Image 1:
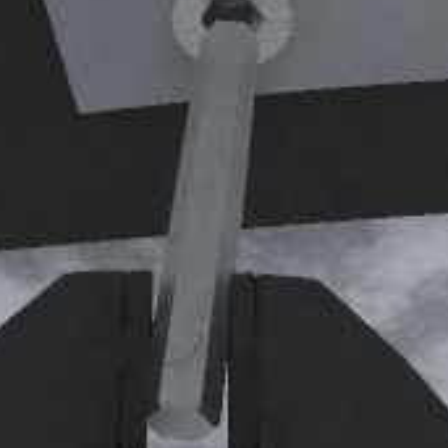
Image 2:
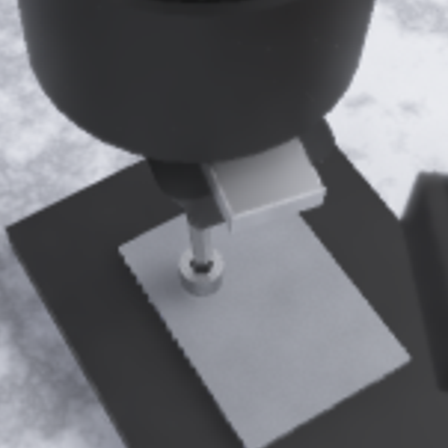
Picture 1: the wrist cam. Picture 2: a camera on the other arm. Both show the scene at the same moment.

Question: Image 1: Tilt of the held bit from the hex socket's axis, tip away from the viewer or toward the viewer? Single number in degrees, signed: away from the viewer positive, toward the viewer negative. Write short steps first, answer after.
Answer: If it were straight, the held bit would be seen about 34° from end-on
It's seen about 38° from end-on
Its rear end leans 38 - 34 = 4° away from the viewer, so its tip points toward the viewer
Answer: -4

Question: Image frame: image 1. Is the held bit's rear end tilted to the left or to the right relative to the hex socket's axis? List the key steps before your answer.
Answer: Tip at (230,39)
30 mm back along its center line: (200,264)
If it were straight, that would be at (223,251)
The difference has a component of 23.3 px to the left
At about 12.22 px/mm, that's 23.3 / 12.22 = 1.9 mm
Its rear end leans asin(1.9 / 30) = 4° that way, so its tip points to the right
Answer: left

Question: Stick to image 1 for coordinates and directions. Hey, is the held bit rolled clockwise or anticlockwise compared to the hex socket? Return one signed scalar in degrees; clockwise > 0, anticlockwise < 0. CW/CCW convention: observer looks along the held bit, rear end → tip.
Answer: +11
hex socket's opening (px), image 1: (232,20)
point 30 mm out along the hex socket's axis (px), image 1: (226,217)
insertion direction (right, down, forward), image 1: [0.03, -0.77, 0.63]
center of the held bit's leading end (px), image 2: (203,255)
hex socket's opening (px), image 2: (201,264)
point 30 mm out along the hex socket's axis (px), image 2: (201,210)
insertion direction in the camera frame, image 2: [0.06, 0.53, 0.85]
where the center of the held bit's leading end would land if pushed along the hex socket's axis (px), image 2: (203,263)
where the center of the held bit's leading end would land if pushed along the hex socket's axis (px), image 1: (231,16)

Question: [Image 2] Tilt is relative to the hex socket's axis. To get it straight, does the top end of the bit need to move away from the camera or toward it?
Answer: Toward

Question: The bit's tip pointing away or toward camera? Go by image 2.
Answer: toward
